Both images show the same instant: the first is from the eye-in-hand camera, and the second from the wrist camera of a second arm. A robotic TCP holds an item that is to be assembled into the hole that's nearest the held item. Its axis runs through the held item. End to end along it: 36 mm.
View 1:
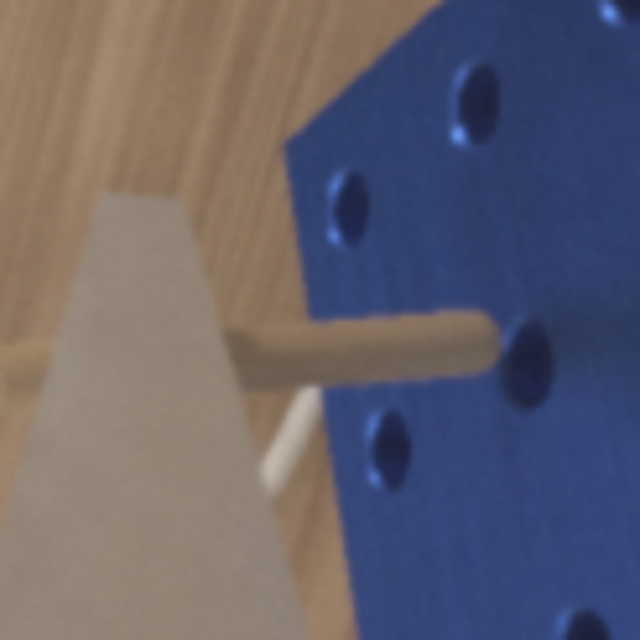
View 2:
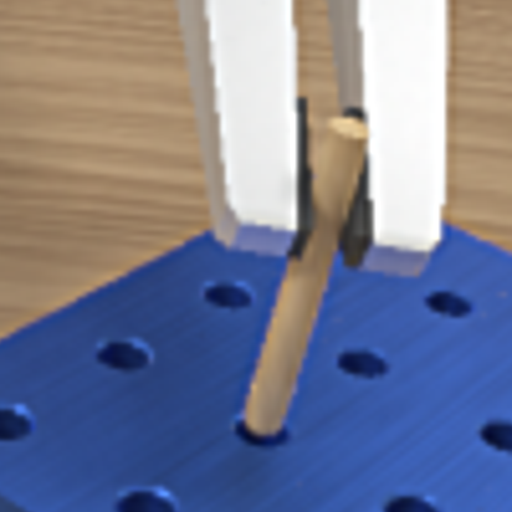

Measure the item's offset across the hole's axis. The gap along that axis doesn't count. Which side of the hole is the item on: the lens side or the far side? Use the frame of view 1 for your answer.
the far side

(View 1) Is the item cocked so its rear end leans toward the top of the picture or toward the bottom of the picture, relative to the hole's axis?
down

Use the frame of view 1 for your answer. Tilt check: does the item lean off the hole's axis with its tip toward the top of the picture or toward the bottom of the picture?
up

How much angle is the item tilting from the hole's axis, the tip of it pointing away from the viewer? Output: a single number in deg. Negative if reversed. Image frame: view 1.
-3

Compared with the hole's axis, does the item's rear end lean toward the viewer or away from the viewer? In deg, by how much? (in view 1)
3° away
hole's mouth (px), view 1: (525, 365)
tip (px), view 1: (497, 340)
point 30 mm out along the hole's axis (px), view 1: (118, 353)
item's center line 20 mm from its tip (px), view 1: (227, 362)
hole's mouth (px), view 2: (262, 428)
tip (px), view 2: (259, 430)
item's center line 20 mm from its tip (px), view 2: (308, 270)
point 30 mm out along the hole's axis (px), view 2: (302, 181)
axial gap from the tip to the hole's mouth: 1.3 mm
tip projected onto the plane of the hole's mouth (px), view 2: (257, 439)
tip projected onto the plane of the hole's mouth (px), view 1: (513, 341)
